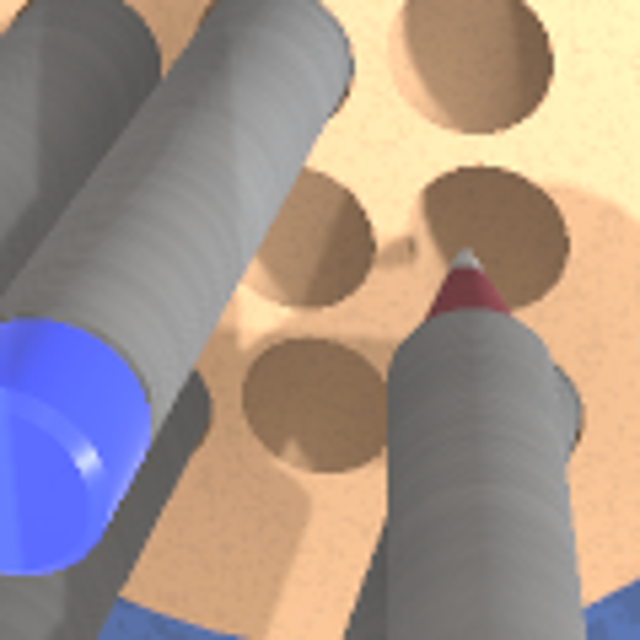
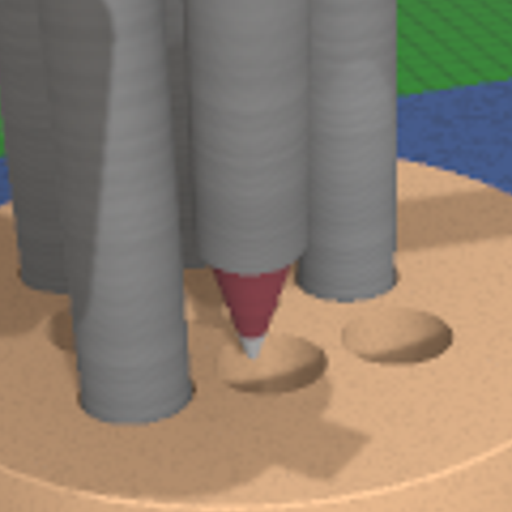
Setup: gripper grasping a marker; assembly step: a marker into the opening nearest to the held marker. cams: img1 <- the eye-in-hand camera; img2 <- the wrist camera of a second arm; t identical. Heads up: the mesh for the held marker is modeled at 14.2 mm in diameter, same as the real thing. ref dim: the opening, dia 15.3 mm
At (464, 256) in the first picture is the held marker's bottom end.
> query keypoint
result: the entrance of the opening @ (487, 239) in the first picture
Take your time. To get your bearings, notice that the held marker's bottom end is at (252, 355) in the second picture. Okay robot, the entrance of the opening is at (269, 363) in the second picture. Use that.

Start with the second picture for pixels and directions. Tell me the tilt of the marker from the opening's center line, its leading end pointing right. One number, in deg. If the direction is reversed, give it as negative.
-1
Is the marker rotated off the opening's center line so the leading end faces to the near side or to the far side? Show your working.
If it were straight, the marker would be seen about 59° from end-on
It's seen about 46° from end-on
Its tail end leans 59 - 46 = 13° to the near side, so its leading end points to the far side
So: far side
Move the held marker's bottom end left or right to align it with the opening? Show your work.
Leading end at (252, 355), opening at (269, 363)
Gap along the axis ≈ 0.3 mm
Pushed straight in, it lands at (252, 357)
Its miss has a component of 17.1 px left
Scale that way ≈ 7.53 px/mm
Offset = 17.1 / 7.53 = 2.3 mm
So: right
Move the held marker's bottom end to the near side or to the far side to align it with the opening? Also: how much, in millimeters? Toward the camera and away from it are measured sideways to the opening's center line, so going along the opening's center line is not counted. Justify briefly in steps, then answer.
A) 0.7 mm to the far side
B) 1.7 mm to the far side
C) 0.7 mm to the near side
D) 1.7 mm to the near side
The second picture: leading end at (252, 355), opening at (269, 363)
The first picture: leading end at (464, 256), opening at (487, 239)
Let g be the gap along the axis, d the offset away from the second picture's camera, and s the offset to the right in the second picture
s ≈ -2.3 mm
In the second picture it looks 1.1 mm out along the axis: 0.85 g + 0.52 d = 1.1
In the first picture it looks -1.5 mm across the axis (right is positive): -1.0 d - 0.08 s = -1.5
Solving: g = 0.3 mm, d = 1.7 mm
So: D
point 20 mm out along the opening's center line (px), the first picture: (446, 354)
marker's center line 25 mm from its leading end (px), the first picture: (473, 413)
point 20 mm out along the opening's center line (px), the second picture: (264, 228)
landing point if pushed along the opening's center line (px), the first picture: (464, 255)
